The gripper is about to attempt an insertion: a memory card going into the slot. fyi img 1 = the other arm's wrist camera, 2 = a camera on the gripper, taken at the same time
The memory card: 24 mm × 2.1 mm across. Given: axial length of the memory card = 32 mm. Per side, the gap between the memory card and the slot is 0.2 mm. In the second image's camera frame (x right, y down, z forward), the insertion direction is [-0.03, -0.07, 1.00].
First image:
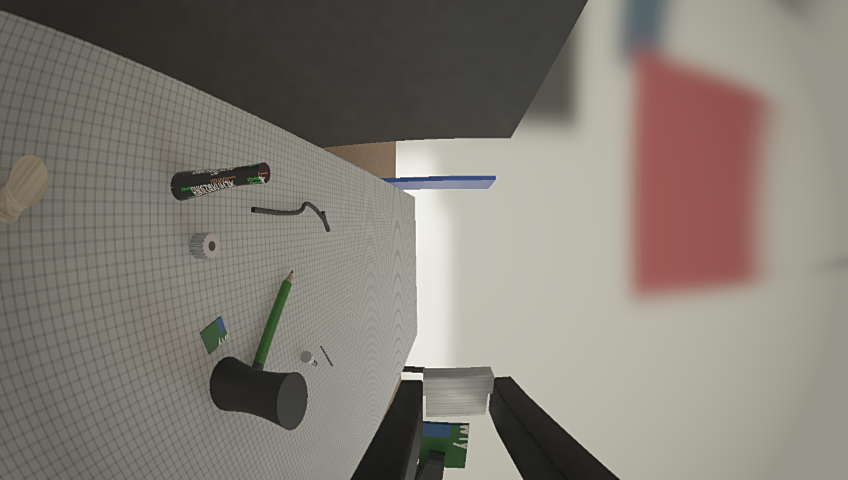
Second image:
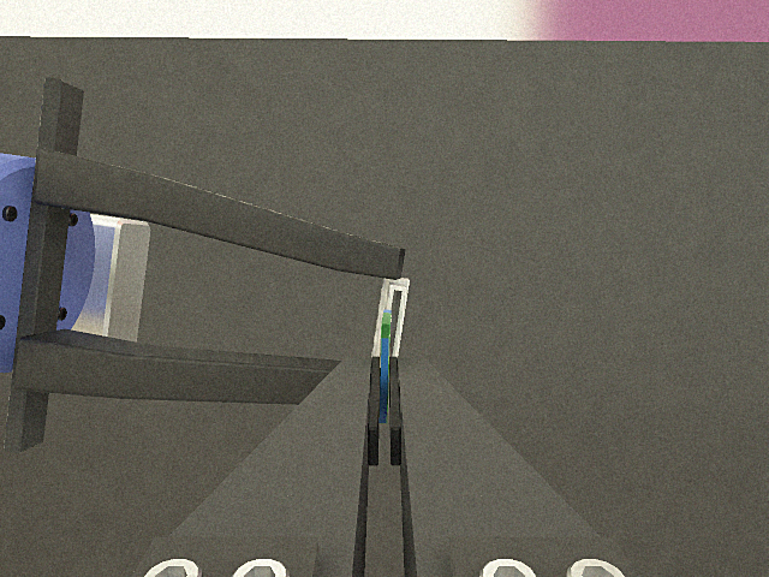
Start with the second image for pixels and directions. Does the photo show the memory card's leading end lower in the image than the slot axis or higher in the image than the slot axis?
lower
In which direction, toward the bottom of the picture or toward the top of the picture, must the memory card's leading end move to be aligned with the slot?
up
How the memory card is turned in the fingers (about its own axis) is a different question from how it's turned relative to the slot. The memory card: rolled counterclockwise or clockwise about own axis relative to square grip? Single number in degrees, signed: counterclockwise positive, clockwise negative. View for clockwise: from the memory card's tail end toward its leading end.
-2
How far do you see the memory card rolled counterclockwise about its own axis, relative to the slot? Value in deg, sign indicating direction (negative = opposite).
+7
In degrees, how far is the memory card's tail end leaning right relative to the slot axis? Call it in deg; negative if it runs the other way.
-3
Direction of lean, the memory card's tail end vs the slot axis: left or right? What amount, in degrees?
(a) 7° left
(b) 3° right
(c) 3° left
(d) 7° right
c
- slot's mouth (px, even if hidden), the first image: [455, 413]
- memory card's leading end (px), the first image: [443, 423]
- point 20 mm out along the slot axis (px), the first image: [453, 441]
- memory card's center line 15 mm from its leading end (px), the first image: [442, 444]
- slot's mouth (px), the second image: [391, 331]
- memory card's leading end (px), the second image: [386, 351]
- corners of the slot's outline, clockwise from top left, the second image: [394, 289], [402, 291], [389, 372], [381, 370]
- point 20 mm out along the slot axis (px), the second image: [395, 341]
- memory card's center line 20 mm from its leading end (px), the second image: [385, 364]
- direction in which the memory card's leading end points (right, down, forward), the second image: [0.02, -0.07, 1.00]
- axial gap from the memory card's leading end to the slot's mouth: 5 mm
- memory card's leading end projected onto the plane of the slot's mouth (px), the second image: [385, 348]
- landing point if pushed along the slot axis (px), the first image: [444, 415]
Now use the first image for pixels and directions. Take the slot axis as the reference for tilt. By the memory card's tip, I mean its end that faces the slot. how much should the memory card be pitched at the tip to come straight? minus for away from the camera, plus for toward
+3°
